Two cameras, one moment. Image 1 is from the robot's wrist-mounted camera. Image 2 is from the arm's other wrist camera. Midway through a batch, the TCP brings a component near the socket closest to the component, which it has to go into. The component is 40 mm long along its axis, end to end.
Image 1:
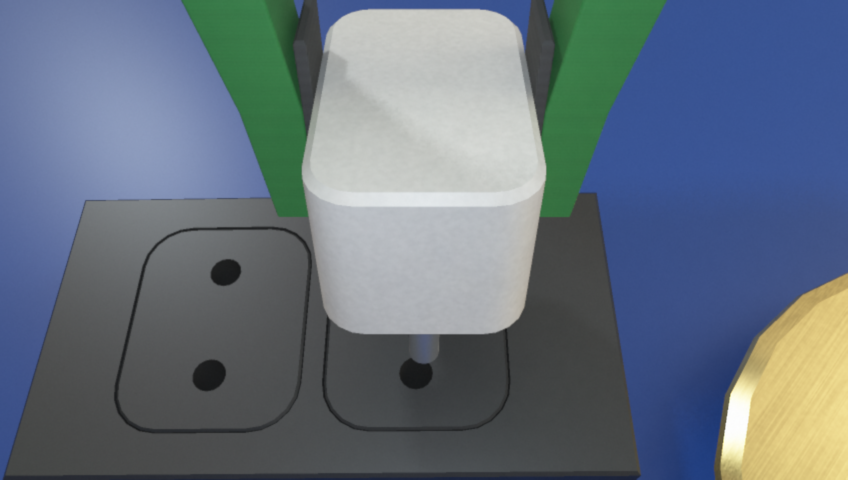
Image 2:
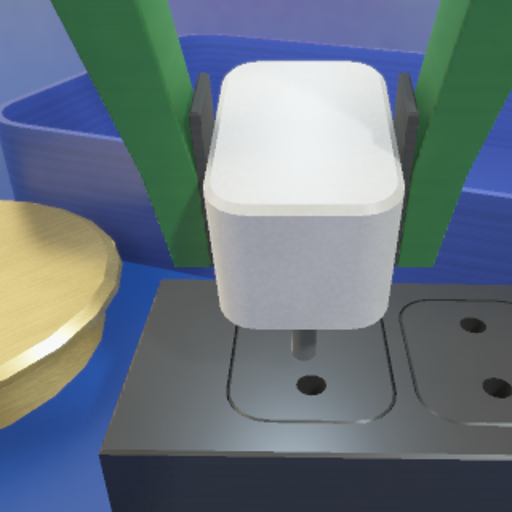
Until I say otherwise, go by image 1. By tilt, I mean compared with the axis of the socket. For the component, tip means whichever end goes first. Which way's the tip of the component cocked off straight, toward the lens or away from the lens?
Toward
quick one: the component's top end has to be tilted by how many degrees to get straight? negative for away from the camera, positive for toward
+13.0°
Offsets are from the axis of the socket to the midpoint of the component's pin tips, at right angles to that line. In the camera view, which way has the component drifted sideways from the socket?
To the right
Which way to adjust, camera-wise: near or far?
Far.
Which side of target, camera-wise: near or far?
Near.
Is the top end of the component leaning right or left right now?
Right
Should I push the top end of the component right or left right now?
Left
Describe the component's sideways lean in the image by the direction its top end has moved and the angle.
Right, 2.1°
